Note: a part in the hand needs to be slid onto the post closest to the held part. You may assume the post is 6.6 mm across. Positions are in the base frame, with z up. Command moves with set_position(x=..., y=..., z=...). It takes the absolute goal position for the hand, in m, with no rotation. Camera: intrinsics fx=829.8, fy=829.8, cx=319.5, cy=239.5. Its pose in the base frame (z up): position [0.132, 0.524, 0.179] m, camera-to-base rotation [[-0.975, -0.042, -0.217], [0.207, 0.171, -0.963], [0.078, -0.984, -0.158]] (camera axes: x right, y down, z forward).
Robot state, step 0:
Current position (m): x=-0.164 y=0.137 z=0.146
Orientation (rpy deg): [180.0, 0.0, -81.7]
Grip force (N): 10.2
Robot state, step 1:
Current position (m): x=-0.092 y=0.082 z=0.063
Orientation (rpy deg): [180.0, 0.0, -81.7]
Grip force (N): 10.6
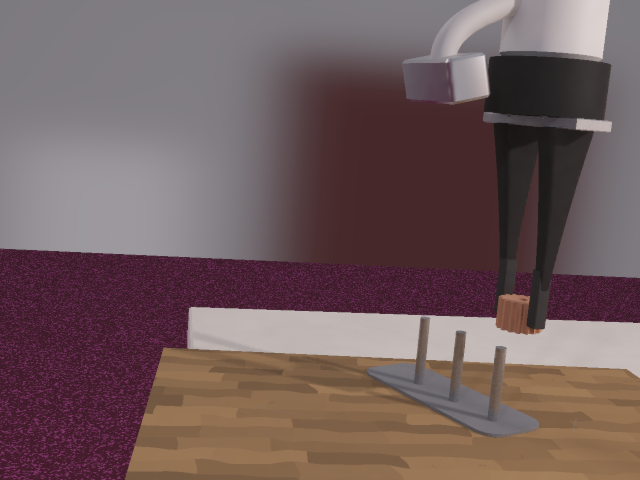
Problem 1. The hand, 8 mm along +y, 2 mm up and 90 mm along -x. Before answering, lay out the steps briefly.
Now at x=-0.092 y=0.082 z=0.063
Move by x=-0.090 y=0.008 z=0.002
x: -0.092 - 0.090 = -0.182
y: 0.082 + 0.008 = 0.090
z: 0.063 + 0.002 = 0.065
Final answer: set_position(x=-0.182, y=0.090, z=0.065)
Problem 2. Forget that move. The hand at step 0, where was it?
x=-0.164 y=0.137 z=0.146
